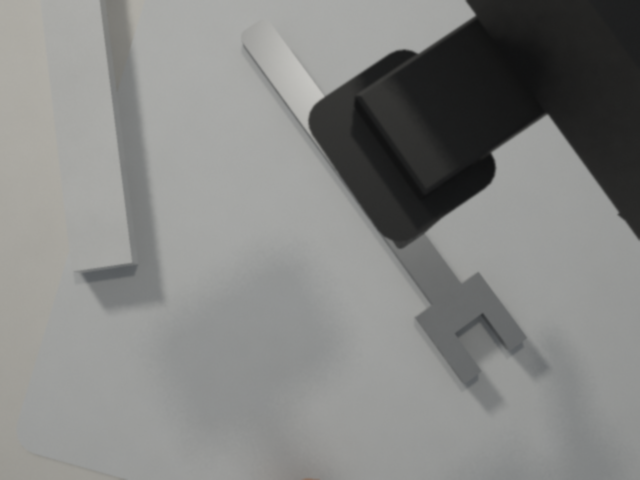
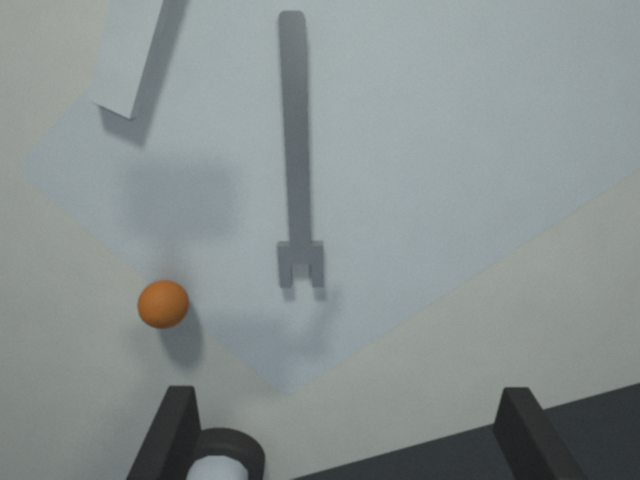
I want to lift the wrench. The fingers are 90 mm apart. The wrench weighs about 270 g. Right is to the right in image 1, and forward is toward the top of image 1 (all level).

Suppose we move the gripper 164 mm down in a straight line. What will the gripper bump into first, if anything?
Nothing
